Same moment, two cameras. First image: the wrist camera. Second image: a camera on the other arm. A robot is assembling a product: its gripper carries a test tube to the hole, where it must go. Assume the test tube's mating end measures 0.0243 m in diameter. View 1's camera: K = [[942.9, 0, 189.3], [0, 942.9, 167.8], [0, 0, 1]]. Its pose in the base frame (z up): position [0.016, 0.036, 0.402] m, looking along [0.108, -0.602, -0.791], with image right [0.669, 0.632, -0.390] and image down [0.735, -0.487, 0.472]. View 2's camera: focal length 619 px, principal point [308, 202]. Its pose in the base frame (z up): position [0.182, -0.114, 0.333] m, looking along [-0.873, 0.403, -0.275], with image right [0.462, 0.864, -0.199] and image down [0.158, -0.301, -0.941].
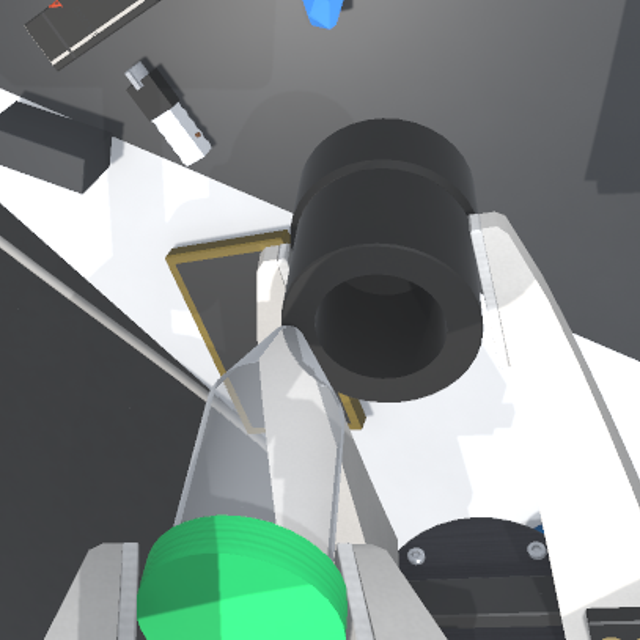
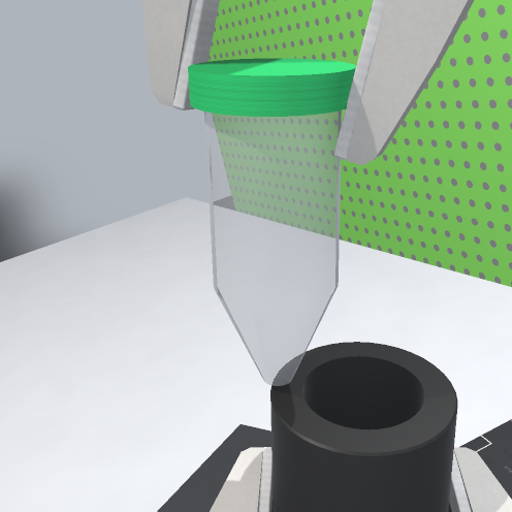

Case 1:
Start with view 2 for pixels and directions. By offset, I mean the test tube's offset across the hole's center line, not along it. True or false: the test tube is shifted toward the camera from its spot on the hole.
False
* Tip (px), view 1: [288, 337]
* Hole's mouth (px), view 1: [379, 328]
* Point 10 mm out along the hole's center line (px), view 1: [378, 362]
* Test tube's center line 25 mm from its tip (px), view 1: [272, 429]
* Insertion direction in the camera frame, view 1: [0.20, -0.47, 0.86]
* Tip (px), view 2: [277, 377]
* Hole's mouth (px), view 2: [363, 389]
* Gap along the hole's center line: 2 mm
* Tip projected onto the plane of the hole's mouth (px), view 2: [278, 384]
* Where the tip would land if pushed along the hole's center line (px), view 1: [289, 332]
